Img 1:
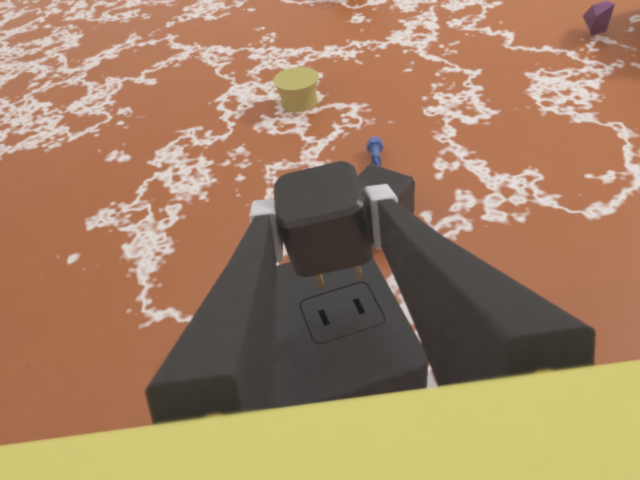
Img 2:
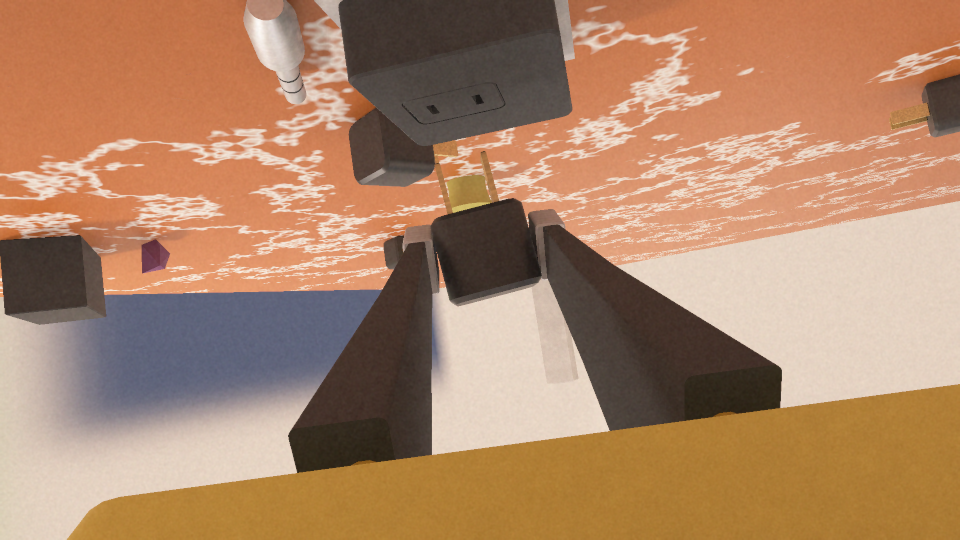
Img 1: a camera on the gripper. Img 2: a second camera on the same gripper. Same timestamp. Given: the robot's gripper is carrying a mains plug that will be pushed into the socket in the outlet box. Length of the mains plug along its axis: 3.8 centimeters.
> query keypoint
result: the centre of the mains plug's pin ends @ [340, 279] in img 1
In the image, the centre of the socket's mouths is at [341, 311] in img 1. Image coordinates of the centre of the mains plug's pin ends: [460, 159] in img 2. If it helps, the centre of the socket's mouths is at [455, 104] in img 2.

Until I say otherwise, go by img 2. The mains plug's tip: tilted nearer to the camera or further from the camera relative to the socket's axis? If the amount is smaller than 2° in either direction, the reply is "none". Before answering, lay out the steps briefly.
If it were straight, the mains plug would be seen about 74° from end-on
It's seen about 75° from end-on
Its tail end leans 75 - 74 = 1° further from the camera, so its tip points nearer to the camera
Final answer: none
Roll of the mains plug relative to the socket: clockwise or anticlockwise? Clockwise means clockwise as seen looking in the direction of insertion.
Clockwise
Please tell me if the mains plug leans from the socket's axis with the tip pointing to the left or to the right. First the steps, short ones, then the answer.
Tip at [460, 159]
30 mm back along its center line: [488, 266]
If it were straight, that would be at [476, 268]
The difference has a component of 12.0 px to the right
At about 3.74 px/mm, that's 12.0 / 3.74 = 3.2 mm
Its tail end leans asin(3.2 / 30) = 6° that way, so its tip points to the left
Final answer: Left
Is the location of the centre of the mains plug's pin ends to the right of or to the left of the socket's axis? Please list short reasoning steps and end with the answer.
Tip at [460, 159], socket at [455, 104]
Gap along the axis ≈ 15.0 mm
Pushed straight in, it lands at [452, 107]
Its miss has a component of 3.7 px to the left
Scale that way ≈ 3.66 px/mm
Offset = 3.7 / 3.66 = 1.0 mm
Final answer: Left
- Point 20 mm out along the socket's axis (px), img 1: [336, 272]
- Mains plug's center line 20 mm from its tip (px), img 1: [328, 235]
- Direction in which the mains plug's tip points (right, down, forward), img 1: [0.21, 0.70, 0.68]
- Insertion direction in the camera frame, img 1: [0.10, 0.71, 0.69]
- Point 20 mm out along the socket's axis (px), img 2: [466, 176]
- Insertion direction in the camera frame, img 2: [-0.15, -0.98, 0.10]
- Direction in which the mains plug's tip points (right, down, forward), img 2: [-0.26, -0.96, 0.08]
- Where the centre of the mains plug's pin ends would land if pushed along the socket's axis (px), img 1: [343, 308]
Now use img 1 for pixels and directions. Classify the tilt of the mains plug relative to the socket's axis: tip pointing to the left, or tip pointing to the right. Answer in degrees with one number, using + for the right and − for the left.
+6
